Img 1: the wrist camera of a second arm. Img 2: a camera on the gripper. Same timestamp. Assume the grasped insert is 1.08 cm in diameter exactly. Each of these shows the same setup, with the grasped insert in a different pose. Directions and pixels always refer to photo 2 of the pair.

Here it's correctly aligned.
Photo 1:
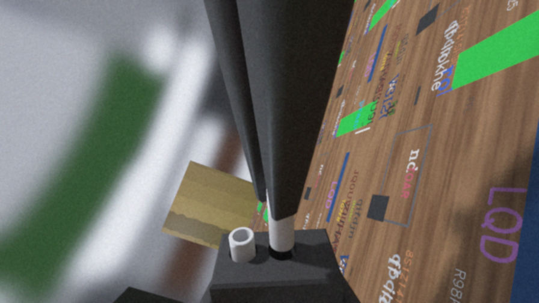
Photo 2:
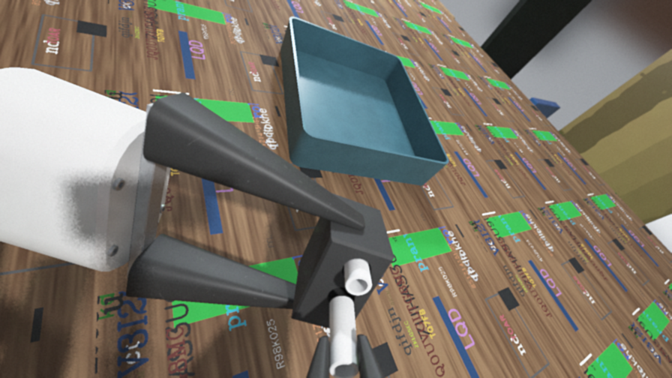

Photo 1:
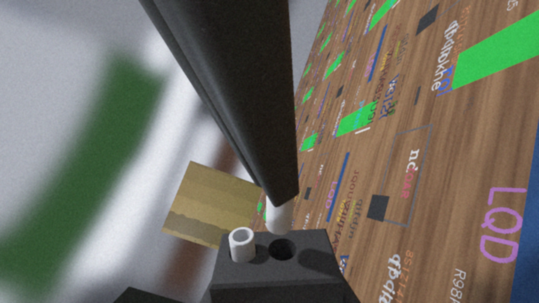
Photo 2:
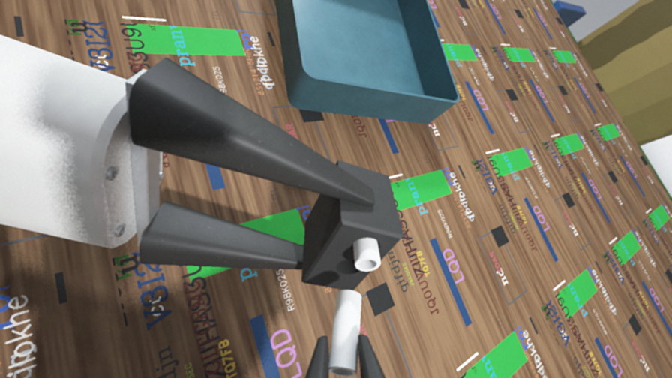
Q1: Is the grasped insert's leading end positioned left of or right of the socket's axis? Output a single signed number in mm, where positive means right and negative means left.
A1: -1.0
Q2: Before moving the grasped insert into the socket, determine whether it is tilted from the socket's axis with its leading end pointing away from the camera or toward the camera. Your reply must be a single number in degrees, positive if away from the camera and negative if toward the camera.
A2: 0
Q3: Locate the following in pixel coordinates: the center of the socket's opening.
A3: [349, 267]
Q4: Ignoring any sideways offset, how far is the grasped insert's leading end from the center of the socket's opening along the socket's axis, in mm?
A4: 15.3 mm

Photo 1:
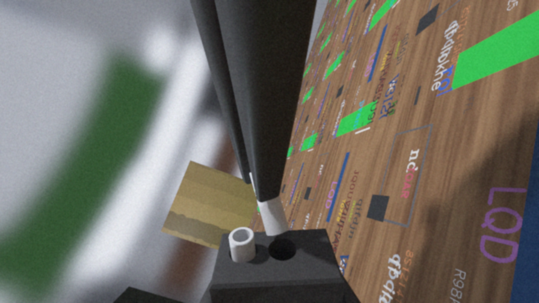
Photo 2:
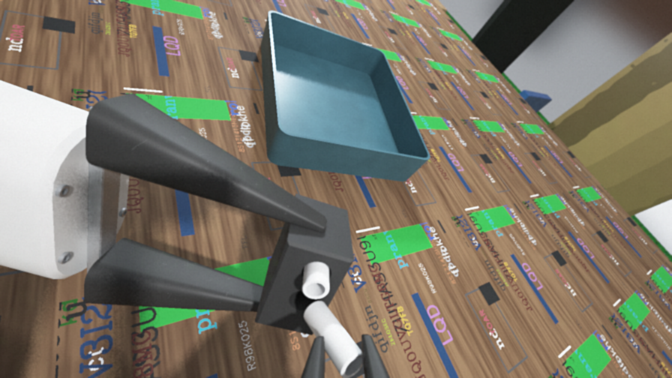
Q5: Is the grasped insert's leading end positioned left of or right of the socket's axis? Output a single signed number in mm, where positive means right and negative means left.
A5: 5.5
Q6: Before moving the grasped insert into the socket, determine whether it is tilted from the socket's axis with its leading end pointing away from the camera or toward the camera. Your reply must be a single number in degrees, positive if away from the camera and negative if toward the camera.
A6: 6
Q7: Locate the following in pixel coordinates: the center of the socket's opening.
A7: [303, 300]
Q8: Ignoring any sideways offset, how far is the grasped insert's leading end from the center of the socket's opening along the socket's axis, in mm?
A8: 5.5 mm
